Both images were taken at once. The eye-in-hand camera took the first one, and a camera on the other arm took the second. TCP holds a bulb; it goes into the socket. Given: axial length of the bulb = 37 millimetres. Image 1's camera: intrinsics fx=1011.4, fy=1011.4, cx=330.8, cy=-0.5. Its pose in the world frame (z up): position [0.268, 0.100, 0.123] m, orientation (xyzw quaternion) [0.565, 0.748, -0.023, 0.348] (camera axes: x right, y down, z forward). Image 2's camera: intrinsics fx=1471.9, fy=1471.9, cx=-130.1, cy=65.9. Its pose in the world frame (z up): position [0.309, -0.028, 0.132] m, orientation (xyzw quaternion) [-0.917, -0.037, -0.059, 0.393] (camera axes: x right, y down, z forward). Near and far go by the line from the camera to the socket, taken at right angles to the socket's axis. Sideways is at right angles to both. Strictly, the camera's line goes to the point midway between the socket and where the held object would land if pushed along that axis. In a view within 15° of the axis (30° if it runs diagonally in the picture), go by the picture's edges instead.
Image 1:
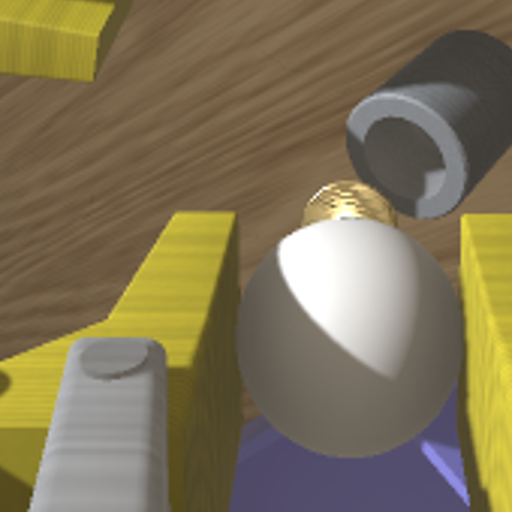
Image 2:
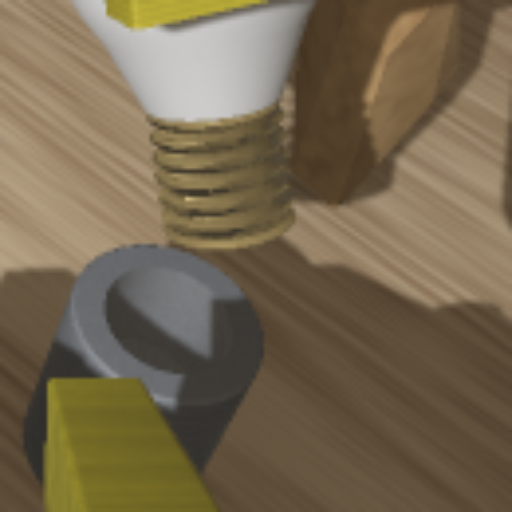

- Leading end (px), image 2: (228, 225)
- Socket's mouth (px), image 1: (403, 158)
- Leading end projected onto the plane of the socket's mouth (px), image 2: (185, 318)
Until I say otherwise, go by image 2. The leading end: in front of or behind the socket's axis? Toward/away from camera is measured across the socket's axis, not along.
Behind
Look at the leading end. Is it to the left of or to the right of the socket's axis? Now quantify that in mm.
Right, 1 mm
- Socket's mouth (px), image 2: (168, 319)
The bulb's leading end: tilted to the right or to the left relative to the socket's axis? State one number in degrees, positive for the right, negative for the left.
29
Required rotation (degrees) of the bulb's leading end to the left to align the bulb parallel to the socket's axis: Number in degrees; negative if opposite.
29
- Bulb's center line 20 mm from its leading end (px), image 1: (349, 304)
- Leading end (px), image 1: (349, 223)
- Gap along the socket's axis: 14 mm
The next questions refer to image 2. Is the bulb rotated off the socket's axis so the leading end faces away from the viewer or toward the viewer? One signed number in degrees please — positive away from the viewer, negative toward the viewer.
-19
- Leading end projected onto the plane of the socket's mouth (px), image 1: (403, 169)
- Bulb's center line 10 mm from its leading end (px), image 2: (215, 120)
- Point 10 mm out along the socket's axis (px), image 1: (364, 196)
